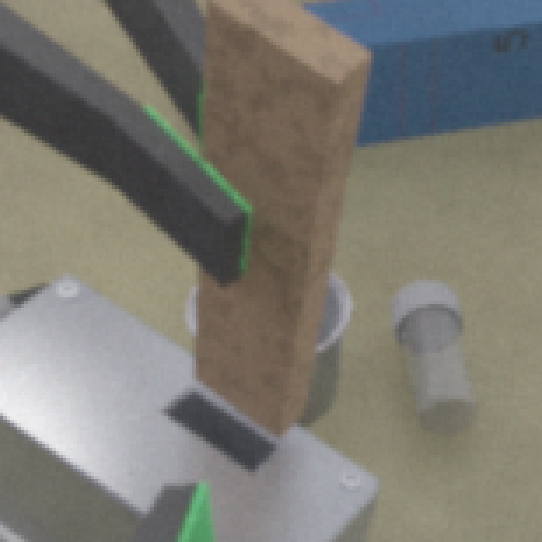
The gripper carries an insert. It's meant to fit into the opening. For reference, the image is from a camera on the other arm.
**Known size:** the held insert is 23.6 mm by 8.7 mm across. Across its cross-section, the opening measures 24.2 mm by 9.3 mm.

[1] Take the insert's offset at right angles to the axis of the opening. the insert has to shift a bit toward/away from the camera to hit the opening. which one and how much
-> toward, 4 mm
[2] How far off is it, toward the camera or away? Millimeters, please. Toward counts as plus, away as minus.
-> -4 mm
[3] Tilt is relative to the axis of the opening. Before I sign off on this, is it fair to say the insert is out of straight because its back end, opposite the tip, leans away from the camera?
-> No
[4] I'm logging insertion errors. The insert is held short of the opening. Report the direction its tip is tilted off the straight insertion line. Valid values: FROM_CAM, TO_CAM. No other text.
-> FROM_CAM
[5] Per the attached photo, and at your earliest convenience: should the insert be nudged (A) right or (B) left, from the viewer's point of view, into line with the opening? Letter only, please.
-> B
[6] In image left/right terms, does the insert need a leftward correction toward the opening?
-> Yes
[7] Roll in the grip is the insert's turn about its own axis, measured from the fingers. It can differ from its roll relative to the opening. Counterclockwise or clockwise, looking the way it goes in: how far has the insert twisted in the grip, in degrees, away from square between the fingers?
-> counterclockwise, 12 degrees
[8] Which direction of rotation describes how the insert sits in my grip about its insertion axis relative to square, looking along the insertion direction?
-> Counterclockwise
